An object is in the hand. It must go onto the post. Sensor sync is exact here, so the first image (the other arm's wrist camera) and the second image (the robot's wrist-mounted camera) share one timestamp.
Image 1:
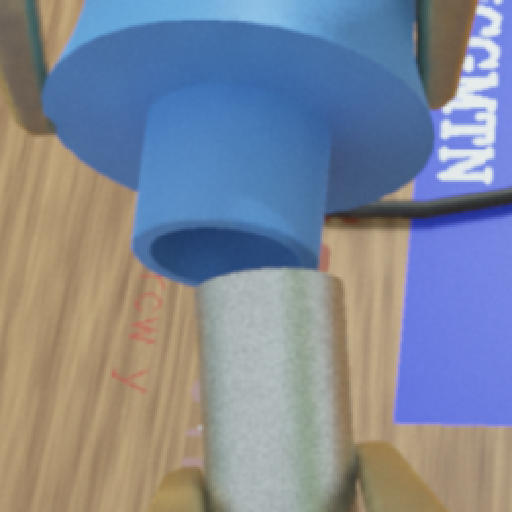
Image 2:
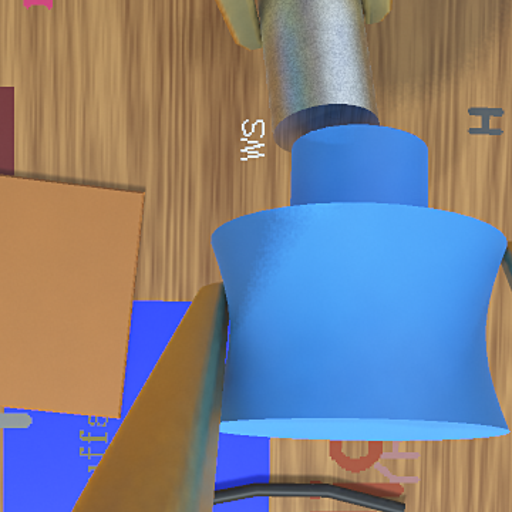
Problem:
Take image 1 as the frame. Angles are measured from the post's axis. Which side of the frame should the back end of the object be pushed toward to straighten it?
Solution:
Left
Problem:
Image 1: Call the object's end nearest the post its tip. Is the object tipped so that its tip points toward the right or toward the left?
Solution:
Its tip points toward the left.
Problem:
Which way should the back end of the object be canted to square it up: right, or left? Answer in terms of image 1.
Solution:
It should be canted left.
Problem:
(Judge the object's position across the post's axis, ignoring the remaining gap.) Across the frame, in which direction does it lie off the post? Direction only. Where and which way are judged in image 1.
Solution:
left
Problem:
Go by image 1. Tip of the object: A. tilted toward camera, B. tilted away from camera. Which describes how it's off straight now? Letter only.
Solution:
A
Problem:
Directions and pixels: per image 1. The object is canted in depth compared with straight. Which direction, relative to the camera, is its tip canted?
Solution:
Toward the camera
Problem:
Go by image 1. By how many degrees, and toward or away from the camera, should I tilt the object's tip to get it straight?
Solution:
5 degrees, away from the camera.
